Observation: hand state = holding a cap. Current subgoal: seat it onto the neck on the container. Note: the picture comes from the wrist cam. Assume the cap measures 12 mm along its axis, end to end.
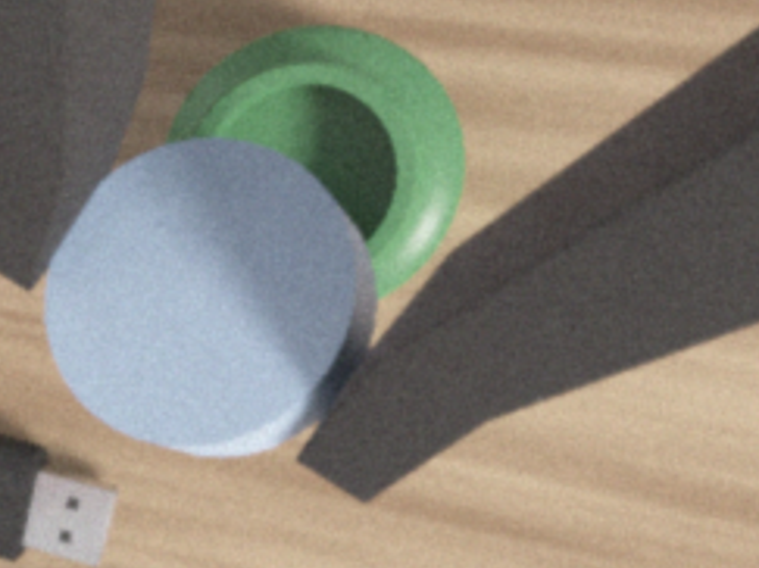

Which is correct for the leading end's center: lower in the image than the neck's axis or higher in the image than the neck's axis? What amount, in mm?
Lower, 12 mm
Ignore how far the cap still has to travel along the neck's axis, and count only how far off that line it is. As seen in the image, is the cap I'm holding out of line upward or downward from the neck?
downward
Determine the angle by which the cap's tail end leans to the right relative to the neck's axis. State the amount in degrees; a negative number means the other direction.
-8.3
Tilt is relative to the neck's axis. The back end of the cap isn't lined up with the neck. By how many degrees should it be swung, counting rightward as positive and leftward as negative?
+8.3°
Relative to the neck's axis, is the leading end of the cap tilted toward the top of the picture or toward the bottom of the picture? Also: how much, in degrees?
Down, 15.5°
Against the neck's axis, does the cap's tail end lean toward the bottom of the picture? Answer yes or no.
No
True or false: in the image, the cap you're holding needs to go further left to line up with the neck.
False
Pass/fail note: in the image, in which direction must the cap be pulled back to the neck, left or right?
Right
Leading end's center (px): [224, 313]
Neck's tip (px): [295, 179]
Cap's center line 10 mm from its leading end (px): [196, 295]
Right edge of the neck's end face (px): [414, 181]
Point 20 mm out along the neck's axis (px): [275, 187]
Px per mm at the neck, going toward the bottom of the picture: 10.0
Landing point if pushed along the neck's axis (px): [240, 299]
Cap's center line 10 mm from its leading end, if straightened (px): [209, 325]
